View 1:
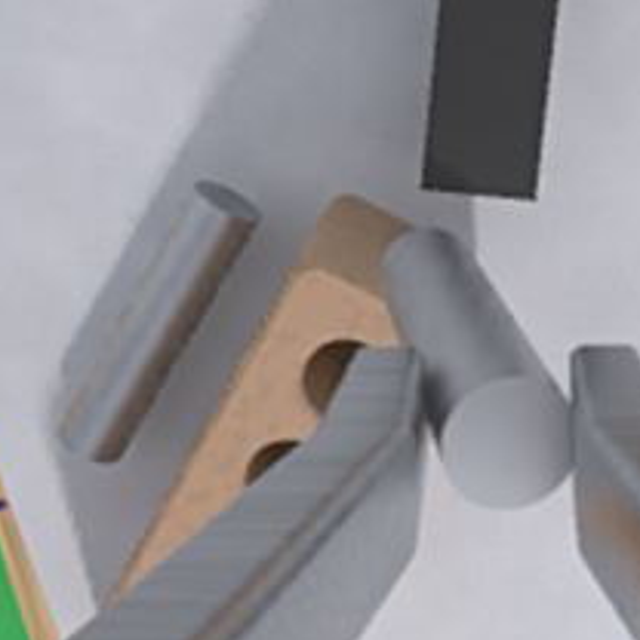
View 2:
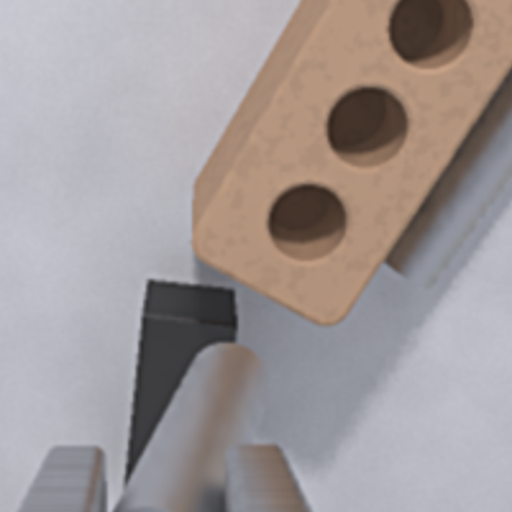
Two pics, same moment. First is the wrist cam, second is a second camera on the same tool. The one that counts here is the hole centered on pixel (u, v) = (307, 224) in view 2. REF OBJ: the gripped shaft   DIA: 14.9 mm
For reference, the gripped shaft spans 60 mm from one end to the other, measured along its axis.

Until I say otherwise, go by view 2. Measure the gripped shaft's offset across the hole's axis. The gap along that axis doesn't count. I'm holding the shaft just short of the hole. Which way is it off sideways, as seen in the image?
Left.
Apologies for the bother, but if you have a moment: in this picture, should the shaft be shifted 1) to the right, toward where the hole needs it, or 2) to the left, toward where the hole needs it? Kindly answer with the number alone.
1
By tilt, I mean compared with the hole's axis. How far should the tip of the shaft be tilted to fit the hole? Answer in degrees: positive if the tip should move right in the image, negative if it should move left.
-11°
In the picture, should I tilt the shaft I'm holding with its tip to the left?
Yes
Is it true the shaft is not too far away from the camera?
No
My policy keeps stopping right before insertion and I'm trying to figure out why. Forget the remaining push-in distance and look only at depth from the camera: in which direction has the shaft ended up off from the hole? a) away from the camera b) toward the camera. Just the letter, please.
a
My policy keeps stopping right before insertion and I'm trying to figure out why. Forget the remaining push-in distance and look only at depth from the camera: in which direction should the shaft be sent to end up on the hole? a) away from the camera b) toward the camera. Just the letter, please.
b
